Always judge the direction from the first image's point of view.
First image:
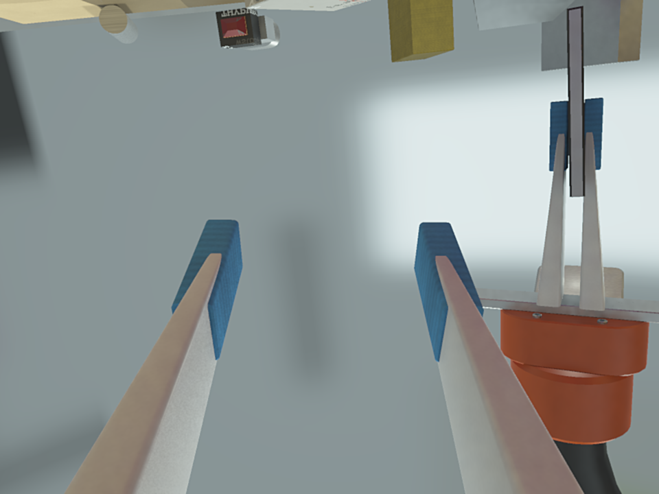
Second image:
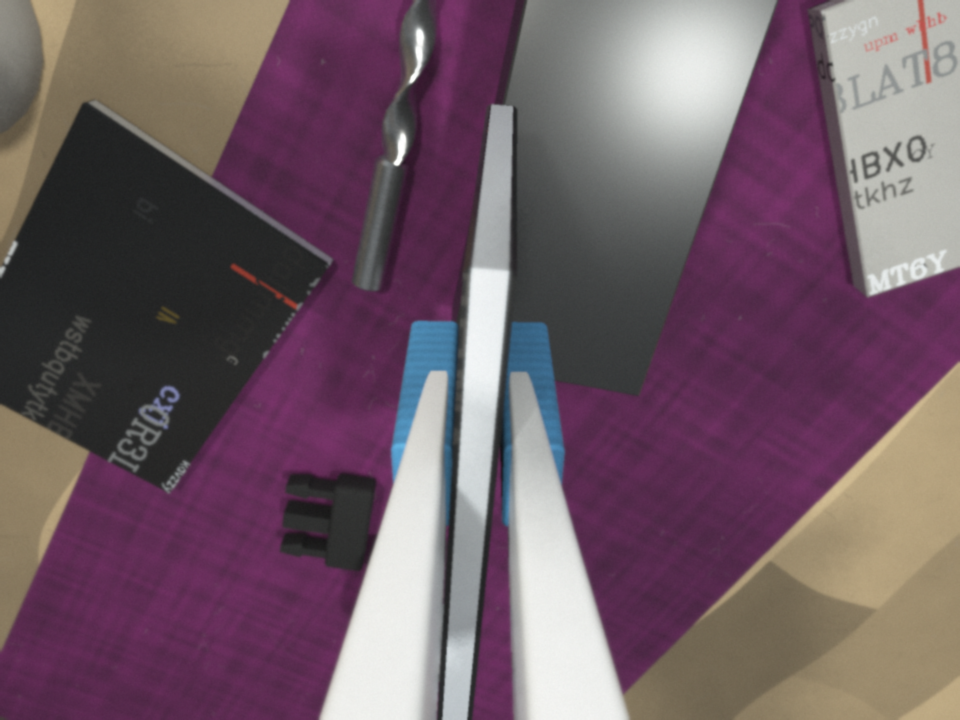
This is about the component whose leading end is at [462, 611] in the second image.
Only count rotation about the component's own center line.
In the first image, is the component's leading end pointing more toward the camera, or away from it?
Toward
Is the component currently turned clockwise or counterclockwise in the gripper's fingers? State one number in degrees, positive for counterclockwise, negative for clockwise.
2
